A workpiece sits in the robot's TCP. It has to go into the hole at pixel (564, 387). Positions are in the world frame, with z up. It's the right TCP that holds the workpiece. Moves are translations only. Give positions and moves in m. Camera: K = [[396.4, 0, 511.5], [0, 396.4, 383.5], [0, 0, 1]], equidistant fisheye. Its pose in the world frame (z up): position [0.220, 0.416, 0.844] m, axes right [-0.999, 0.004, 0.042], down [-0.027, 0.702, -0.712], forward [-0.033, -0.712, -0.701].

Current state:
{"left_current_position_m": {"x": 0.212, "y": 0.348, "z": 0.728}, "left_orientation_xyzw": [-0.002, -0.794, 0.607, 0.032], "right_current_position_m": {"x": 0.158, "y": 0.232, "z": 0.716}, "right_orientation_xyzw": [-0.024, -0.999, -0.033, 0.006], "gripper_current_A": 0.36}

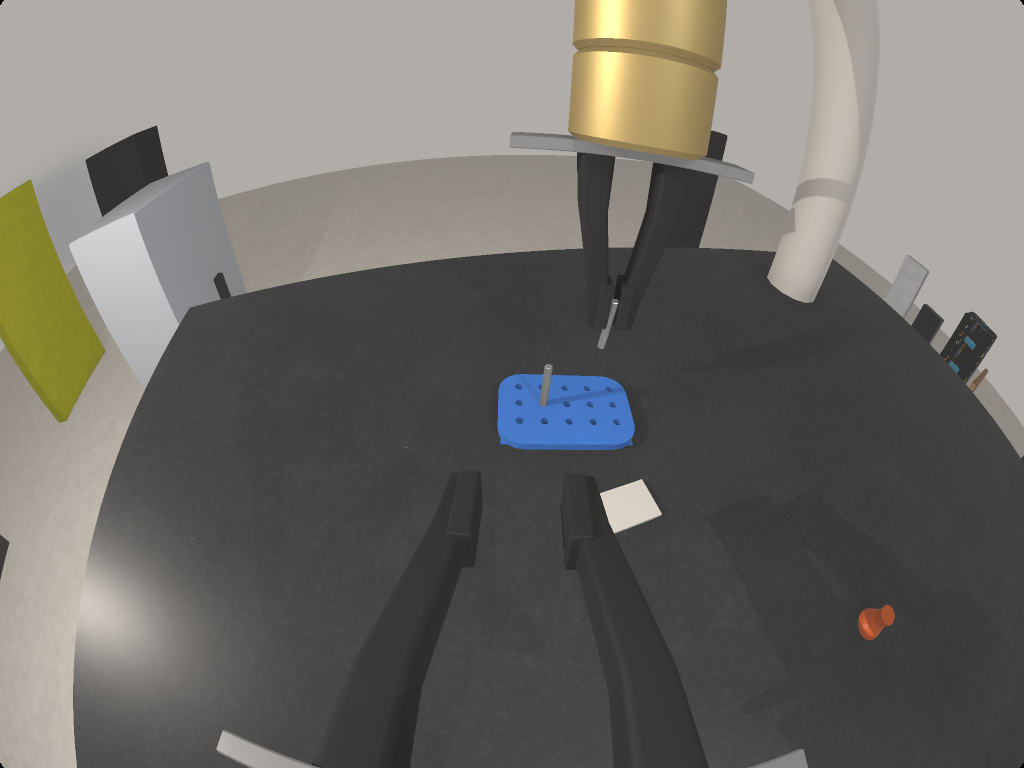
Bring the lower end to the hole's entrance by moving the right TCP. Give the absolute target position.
{"x": 0.177, "y": 0.237, "z": 0.685}
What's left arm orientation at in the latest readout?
[-0.002, -0.794, 0.607, 0.032]
